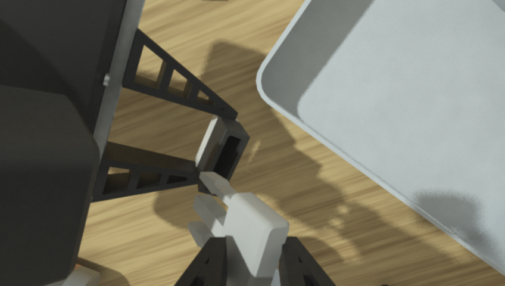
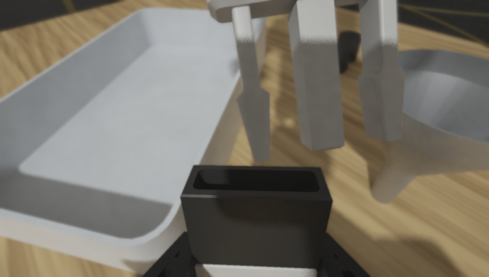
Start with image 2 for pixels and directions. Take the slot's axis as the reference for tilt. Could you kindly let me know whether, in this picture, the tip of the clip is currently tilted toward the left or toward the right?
The tip is tilted toward the right.
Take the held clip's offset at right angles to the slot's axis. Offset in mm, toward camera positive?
5.5 mm
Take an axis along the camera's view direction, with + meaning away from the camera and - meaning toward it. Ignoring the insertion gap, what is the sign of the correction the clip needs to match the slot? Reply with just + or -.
+
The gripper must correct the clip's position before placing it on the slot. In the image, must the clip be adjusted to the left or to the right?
To the left
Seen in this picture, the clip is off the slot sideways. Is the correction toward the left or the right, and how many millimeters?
Toward the left, 12.2 mm
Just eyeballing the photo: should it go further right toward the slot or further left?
It should go further left.
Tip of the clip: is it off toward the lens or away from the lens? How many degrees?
Toward the lens, 18°
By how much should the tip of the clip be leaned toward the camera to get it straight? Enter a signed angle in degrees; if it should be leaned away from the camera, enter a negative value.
-18°
